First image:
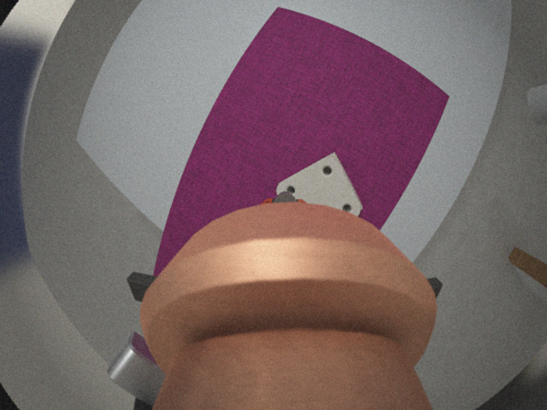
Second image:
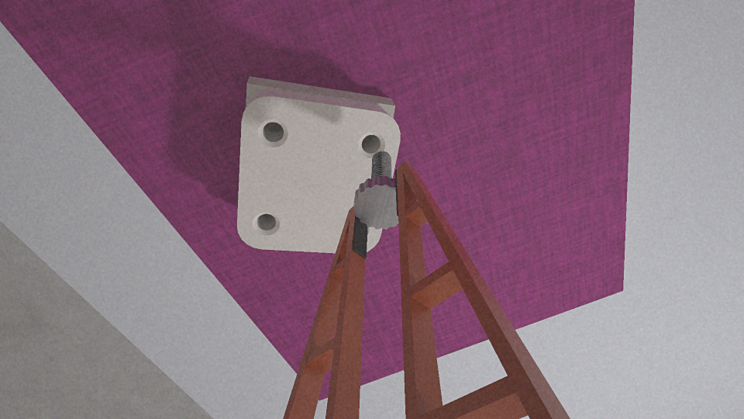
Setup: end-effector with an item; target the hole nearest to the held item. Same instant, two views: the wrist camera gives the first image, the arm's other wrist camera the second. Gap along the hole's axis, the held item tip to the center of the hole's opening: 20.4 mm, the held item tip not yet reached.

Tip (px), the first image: (284, 194)
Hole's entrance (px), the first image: (290, 190)
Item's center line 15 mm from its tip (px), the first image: (284, 198)
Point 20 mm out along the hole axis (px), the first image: (285, 194)
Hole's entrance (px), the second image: (371, 145)
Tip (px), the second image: (381, 158)
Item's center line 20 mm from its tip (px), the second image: (381, 186)
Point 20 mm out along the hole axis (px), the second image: (380, 159)
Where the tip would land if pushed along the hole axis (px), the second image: (372, 144)
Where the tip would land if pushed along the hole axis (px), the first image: (290, 190)
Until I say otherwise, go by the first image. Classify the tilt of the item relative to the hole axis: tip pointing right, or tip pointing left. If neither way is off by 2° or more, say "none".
Left
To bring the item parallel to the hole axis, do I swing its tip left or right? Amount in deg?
16° right
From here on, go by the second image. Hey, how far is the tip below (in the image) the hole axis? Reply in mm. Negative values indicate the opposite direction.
-0.2
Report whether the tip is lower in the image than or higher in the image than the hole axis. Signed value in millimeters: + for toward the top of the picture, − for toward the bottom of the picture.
0.2
